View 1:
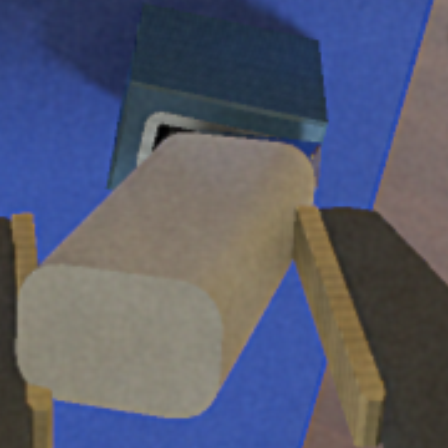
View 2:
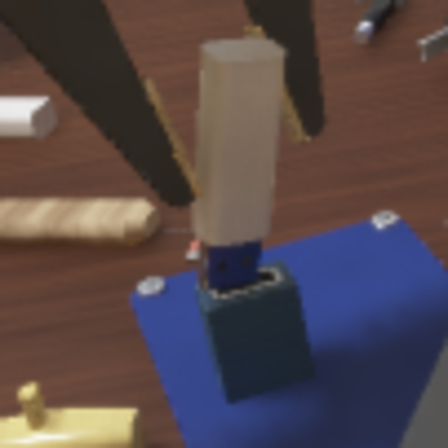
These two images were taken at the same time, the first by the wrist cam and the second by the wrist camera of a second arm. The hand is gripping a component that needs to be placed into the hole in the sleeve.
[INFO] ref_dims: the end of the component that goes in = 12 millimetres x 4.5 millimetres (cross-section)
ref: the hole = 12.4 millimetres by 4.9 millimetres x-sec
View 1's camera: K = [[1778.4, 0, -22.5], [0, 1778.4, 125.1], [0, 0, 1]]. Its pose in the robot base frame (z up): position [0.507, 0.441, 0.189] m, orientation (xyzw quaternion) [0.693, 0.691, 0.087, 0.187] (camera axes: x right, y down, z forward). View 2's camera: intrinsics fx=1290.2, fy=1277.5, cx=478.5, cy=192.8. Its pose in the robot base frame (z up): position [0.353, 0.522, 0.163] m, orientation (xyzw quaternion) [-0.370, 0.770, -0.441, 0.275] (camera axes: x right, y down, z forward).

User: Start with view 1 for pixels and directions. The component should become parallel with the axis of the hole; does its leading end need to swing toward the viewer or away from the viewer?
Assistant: toward
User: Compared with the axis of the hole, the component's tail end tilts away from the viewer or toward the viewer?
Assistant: toward
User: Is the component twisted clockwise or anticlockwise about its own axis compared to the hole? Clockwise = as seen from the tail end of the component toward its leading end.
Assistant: anticlockwise
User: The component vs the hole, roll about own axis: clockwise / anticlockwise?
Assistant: anticlockwise
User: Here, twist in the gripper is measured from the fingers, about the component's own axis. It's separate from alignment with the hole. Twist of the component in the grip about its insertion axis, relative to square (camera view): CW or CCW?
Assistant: CW
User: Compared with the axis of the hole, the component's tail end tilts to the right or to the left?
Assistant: left
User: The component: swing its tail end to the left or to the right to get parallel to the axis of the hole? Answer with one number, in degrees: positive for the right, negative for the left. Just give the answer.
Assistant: 11
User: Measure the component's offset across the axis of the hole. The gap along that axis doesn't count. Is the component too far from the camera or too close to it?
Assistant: Too close to the camera, by 1.3 mm.
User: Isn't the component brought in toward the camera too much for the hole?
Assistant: Yes
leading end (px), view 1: (257, 157)
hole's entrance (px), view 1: (215, 158)
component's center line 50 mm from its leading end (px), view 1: (124, 332)
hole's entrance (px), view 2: (245, 282)
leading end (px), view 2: (227, 281)
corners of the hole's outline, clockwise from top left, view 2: (213, 286), (270, 269), (276, 279), (218, 296)
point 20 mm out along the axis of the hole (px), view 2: (227, 199)
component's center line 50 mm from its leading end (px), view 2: (243, 58)
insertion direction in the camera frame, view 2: [0.10, 0.88, 0.46]
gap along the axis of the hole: 2.7 mm
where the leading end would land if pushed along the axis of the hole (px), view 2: (230, 292)
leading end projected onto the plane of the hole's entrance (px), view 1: (257, 146)
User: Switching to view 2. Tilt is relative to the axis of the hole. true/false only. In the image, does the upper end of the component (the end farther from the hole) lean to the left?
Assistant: false
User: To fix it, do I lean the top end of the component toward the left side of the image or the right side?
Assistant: Left side
